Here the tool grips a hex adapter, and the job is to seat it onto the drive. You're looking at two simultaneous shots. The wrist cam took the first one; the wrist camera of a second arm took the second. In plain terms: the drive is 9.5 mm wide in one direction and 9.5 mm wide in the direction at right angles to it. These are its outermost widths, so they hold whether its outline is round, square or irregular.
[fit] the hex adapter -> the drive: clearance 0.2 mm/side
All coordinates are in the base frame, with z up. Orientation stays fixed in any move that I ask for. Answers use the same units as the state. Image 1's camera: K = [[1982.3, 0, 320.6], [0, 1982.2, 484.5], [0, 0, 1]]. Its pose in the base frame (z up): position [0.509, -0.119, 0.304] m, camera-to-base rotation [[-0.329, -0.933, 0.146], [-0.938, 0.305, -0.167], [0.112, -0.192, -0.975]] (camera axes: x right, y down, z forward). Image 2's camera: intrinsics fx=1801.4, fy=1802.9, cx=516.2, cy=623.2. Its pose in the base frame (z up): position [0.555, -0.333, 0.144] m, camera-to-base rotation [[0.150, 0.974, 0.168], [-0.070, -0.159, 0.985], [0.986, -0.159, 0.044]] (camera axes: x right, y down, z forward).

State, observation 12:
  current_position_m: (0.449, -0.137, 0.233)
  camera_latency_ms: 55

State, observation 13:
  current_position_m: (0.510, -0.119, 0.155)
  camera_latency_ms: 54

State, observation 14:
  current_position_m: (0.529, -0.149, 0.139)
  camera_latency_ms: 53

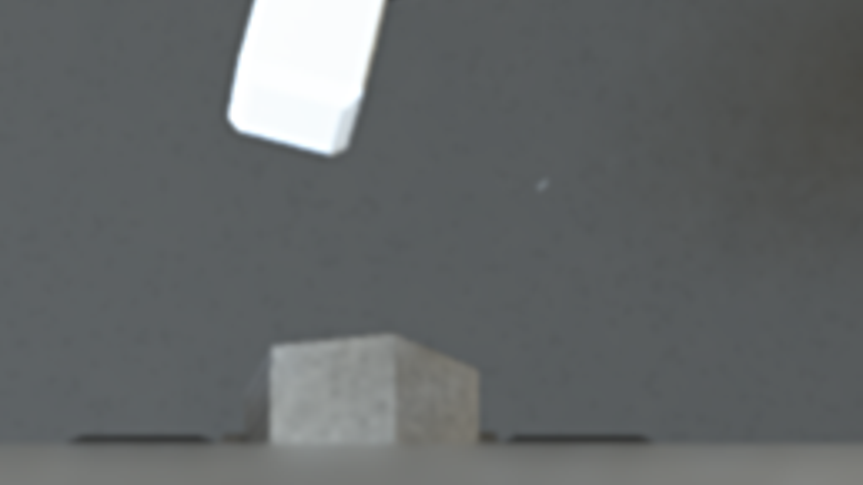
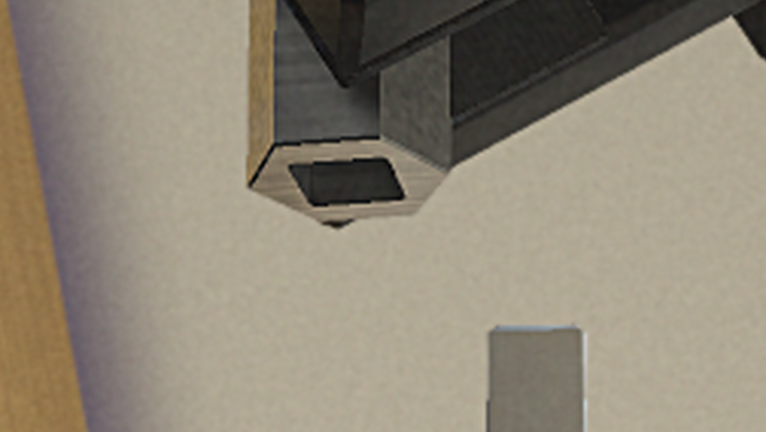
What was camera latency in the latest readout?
53 ms
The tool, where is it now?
(0.529, -0.149, 0.139)
